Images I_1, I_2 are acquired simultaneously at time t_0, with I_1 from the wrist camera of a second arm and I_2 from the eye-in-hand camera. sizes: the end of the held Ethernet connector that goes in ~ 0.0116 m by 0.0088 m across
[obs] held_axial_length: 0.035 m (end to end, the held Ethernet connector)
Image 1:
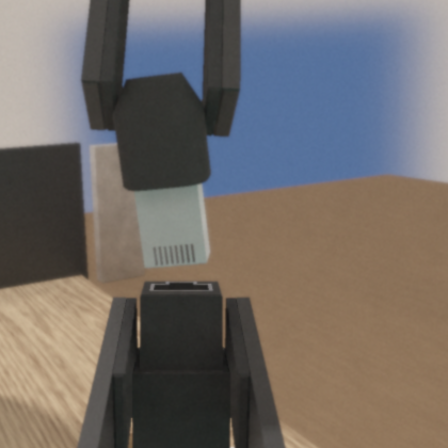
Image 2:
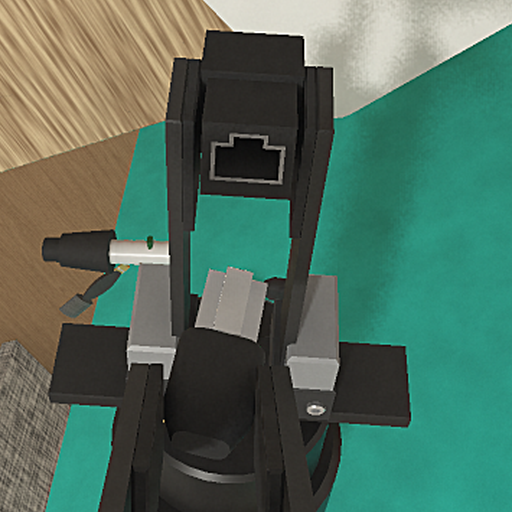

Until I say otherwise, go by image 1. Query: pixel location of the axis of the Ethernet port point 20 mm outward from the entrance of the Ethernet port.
(181, 197)
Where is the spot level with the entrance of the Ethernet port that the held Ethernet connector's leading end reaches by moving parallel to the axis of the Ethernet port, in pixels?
(178, 309)
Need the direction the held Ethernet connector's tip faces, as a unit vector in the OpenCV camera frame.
[0.12, 0.98, 0.18]
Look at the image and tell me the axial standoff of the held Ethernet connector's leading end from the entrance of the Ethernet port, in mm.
9
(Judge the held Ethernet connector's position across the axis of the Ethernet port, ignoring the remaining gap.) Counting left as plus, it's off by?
1 mm
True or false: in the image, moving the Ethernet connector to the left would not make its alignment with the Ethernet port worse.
False
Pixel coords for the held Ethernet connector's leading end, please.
(178, 260)
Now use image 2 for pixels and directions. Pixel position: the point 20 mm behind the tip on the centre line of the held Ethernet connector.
(216, 372)
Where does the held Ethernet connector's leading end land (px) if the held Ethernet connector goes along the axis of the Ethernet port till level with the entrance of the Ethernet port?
(237, 253)
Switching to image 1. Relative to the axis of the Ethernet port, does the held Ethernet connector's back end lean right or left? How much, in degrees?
7 degrees left
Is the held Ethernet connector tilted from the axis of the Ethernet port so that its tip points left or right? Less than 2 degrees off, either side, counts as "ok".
right
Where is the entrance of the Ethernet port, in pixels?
(181, 287)
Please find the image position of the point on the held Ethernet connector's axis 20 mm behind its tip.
(164, 156)
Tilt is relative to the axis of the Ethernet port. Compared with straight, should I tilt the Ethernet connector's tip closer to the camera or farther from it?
Closer to the camera.
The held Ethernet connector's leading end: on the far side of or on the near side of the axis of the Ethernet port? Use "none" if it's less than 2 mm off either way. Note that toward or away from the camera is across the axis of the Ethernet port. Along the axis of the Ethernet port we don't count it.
near side
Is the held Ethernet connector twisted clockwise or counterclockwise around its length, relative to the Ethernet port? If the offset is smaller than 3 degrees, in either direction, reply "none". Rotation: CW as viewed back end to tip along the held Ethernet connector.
clockwise
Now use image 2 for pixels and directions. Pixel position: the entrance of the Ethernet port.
(247, 163)
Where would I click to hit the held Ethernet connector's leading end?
(235, 285)
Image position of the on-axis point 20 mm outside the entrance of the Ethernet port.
(243, 232)
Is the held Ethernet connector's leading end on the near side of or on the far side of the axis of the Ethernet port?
far side
